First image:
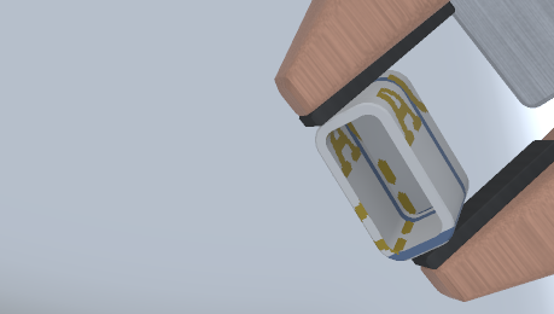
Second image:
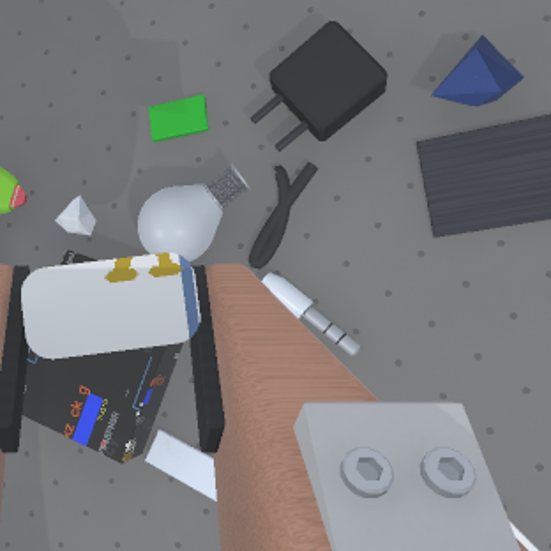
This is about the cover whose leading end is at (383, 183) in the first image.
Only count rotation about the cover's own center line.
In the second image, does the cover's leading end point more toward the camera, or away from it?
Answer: away
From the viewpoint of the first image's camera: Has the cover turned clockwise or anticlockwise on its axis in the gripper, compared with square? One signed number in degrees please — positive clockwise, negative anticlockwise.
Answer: 7.1
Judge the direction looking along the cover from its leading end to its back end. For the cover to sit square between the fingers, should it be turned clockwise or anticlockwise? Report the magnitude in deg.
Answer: anticlockwise, 7.1 degrees
